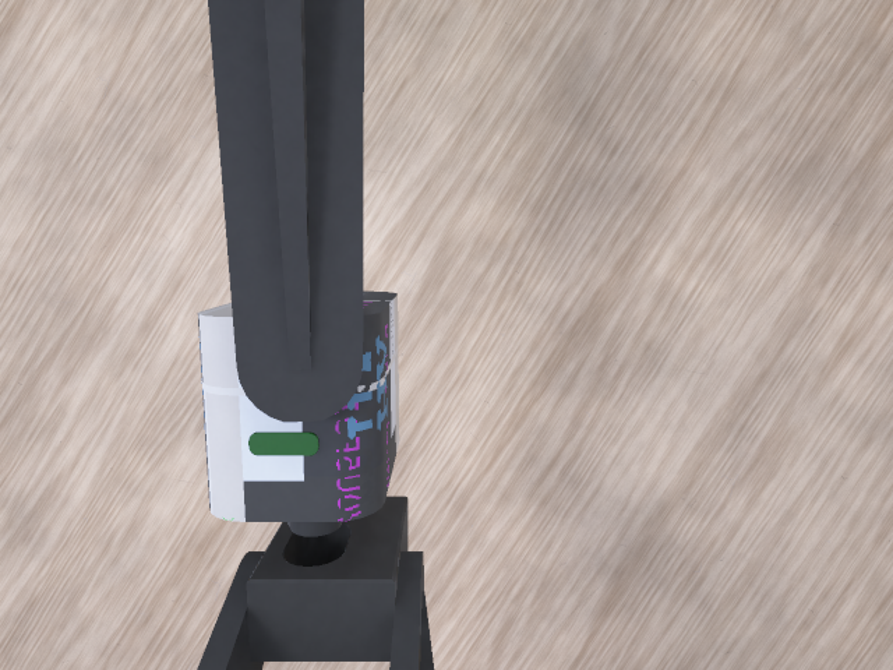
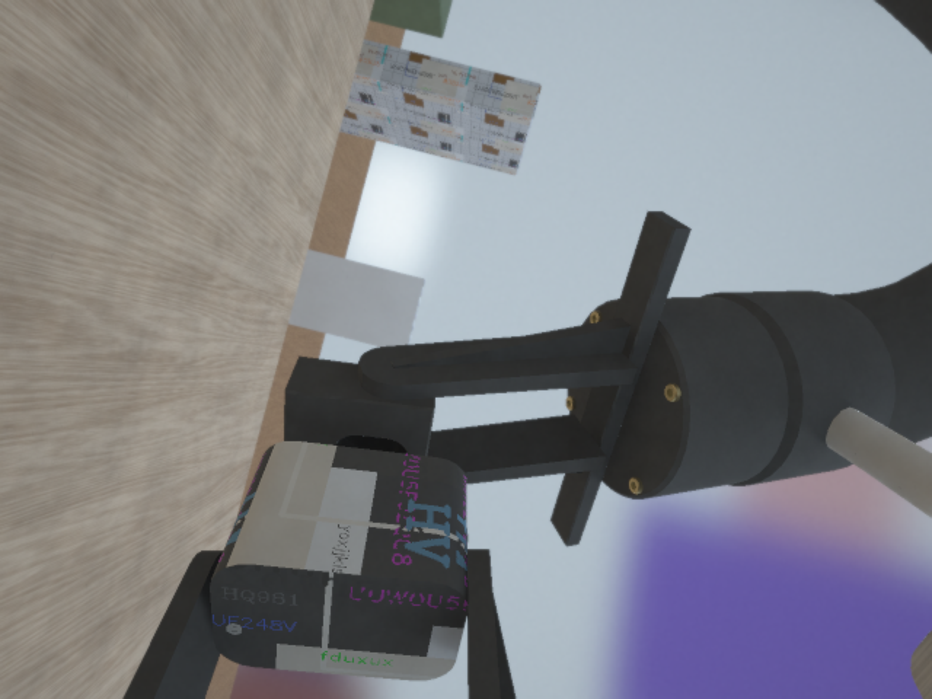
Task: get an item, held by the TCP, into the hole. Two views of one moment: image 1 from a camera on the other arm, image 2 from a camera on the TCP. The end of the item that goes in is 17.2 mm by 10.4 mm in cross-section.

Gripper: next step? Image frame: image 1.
It's lined up and straight, so guide it straight in.

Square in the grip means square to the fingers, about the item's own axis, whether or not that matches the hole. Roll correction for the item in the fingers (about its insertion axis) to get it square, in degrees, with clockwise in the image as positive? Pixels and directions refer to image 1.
-9°

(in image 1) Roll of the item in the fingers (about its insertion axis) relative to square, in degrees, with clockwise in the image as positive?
9°
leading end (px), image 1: (319, 516)
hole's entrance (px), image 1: (318, 541)
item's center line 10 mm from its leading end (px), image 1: (318, 469)
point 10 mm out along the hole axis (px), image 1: (316, 494)
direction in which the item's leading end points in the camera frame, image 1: [0.00, 0.99, 0.15]
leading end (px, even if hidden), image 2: (368, 468)
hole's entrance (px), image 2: (370, 455)
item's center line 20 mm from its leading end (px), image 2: (356, 530)
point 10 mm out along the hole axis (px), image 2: (365, 483)
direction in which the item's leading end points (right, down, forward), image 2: [-0.01, -0.51, 0.86]
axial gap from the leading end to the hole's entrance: 5 mm
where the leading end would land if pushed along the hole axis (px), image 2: (371, 454)
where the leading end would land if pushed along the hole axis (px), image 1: (320, 541)
